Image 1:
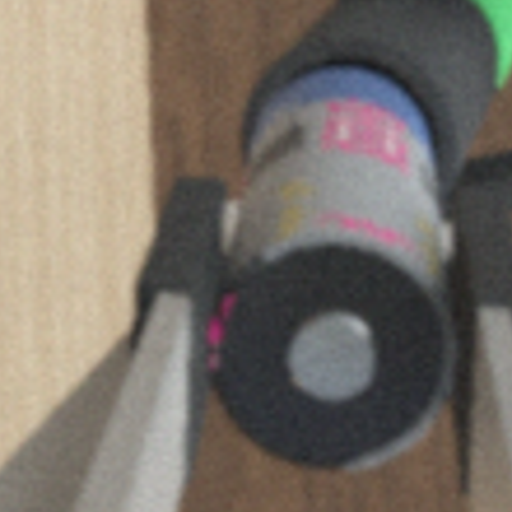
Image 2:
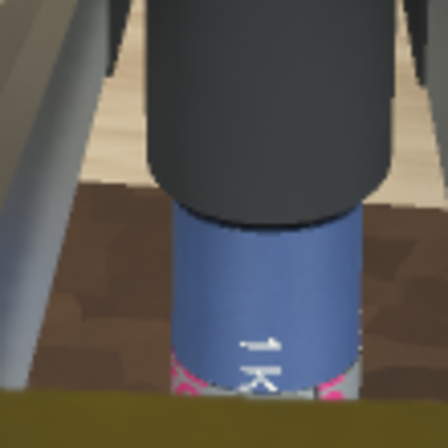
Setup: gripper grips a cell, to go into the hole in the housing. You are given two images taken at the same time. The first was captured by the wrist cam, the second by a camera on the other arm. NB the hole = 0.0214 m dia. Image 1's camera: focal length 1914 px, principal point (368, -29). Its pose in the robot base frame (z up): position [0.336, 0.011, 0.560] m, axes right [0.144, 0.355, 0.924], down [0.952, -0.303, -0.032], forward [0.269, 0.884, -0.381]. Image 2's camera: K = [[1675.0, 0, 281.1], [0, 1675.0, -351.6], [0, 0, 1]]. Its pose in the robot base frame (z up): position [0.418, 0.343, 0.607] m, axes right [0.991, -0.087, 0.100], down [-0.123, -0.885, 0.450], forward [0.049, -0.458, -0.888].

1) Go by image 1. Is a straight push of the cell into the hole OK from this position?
No. Tilt the cell's tail end 11 degrees left and 2 degrees down in the image, pivoting on its tip. Then push it straight in.
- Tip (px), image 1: (341, 154)
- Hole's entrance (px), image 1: (347, 144)
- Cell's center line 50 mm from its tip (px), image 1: (335, 280)
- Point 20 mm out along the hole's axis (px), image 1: (313, 192)
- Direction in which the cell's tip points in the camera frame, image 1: [0.00, -0.14, 0.99]
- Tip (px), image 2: (268, 189)
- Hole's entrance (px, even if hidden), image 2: (269, 151)
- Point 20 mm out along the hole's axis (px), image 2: (267, 307)
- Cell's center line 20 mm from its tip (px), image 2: (265, 363)
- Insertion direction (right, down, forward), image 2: [0.01, -0.96, -0.27]
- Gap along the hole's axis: 4.7 mm
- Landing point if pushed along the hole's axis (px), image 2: (268, 152)
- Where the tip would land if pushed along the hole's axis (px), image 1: (348, 144)
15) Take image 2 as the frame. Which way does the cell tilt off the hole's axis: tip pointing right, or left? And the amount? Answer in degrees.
0 degrees
